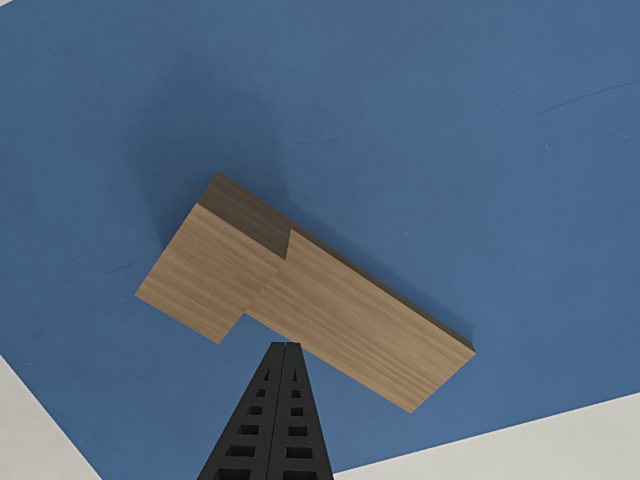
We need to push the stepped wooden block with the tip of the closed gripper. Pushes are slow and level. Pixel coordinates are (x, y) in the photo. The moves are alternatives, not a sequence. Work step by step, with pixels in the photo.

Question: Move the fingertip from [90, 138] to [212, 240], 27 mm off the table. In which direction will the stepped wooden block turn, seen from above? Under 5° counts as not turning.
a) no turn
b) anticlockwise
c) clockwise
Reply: Center of mass: [276, 284]
Looking along the push, its line passes 3 mm left of the center of mass.
That leaves almost no lever to turn it.
Answer: a

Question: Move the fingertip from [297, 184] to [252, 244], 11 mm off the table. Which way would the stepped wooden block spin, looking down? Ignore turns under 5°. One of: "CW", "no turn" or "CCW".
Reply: Center of mass: [276, 284]
Looking along the push, its line passes 20 mm right of the center of mass.
Pushing on the right turns it counterclockwise.
Answer: CCW

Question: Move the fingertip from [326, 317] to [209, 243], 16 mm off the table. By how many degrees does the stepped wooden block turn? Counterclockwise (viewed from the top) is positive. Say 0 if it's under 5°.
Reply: Center of mass: [276, 284]
The line of the push goes through the center of mass.
That leaves almost no lever to turn it.
Answer: 0

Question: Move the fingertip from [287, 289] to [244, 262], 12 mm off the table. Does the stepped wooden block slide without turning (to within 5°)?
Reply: Center of mass: [276, 284]
Looking along the push, its line passes 1 mm left of the center of mass.
That leaves almost no lever to turn it.
Answer: Yes.

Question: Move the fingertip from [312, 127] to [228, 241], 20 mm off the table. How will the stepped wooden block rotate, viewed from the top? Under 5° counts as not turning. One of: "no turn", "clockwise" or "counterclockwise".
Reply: Center of mass: [276, 284]
Looking along the push, its line passes 31 mm right of the center of mass.
Pushing on the right turns it counterclockwise.
Answer: counterclockwise

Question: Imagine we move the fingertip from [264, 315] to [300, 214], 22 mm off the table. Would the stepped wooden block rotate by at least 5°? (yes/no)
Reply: Center of mass: [276, 284]
Looking along the push, its line passes 1 mm left of the center of mass.
That leaves almost no lever to turn it.
Answer: no

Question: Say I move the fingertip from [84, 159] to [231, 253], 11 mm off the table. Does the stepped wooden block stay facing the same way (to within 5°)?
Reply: Center of mass: [276, 284]
The line of the push goes through the center of mass.
That leaves almost no lever to turn it.
Answer: Yes.

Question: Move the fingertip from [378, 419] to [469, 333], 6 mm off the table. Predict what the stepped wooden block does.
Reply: Center of mass: [276, 284]
Looking along the push, its line passes 99 mm right of the center of mass.
Pushing on the right turns it counterclockwise.
Answer: It slides, and turns counterclockwise by about 30° (seen from above).
